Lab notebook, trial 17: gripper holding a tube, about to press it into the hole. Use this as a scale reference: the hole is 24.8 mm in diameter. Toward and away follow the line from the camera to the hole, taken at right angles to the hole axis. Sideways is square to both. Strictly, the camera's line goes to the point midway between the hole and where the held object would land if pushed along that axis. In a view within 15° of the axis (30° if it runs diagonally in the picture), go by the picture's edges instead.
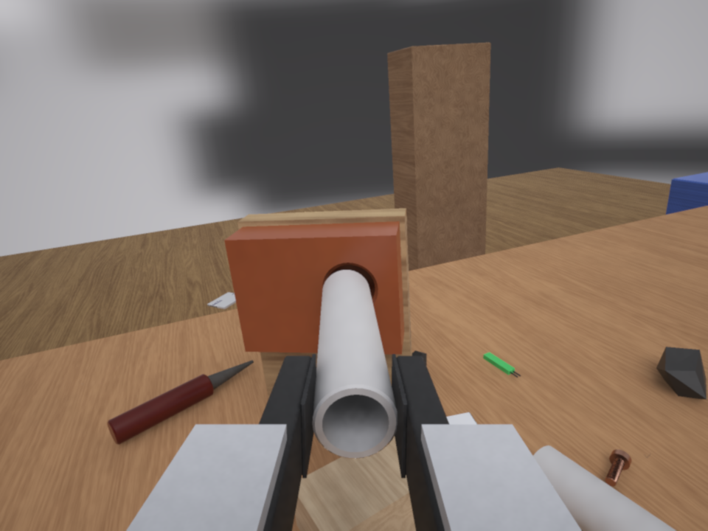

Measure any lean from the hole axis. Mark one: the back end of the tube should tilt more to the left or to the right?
left
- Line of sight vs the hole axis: 26 degrees
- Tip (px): (346, 292)
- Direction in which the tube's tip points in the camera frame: [-0.04, -0.28, 0.96]
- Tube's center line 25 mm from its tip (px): (347, 311)

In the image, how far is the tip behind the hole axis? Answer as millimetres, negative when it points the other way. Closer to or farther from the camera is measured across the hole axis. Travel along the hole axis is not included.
1
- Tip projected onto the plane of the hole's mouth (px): (347, 289)
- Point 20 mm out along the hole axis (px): (342, 306)
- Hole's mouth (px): (350, 289)

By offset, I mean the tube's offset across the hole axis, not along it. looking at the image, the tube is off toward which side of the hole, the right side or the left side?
the left side

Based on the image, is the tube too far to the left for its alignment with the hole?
Yes
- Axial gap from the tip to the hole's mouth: 4 mm

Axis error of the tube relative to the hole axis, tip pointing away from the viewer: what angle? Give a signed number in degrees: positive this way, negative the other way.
9

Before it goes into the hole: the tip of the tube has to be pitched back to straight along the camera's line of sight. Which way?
Toward the lens
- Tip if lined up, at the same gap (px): (348, 292)
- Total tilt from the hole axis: 12 degrees
